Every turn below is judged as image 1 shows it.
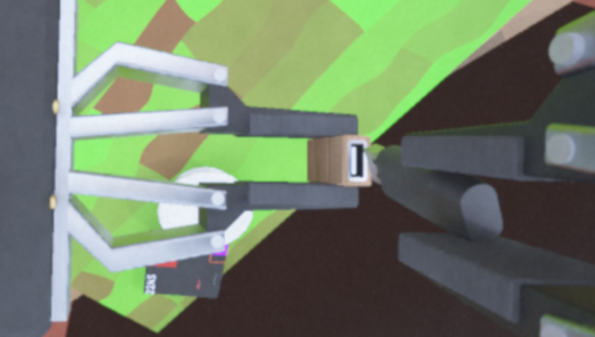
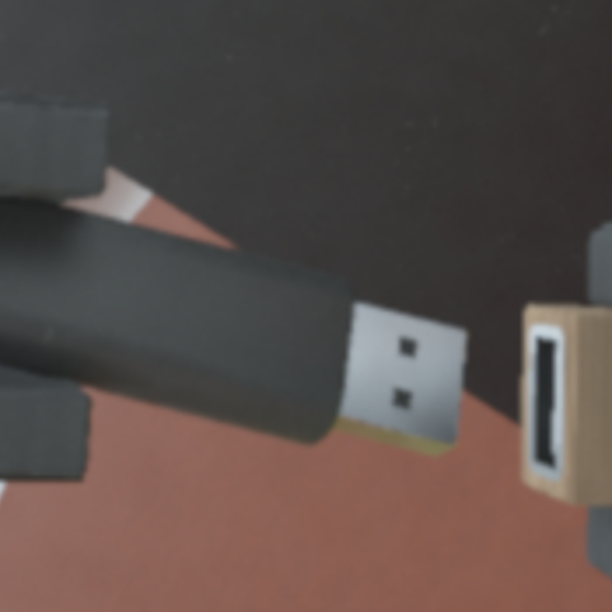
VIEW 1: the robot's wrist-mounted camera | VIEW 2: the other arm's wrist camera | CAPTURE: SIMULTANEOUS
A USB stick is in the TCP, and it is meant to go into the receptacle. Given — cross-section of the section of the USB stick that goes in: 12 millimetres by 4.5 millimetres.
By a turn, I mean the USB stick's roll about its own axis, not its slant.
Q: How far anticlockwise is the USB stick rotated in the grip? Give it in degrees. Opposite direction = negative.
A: 22

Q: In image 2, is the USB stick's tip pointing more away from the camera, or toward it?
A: Away

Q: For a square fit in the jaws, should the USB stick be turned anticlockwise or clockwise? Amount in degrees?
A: Clockwise, 22°
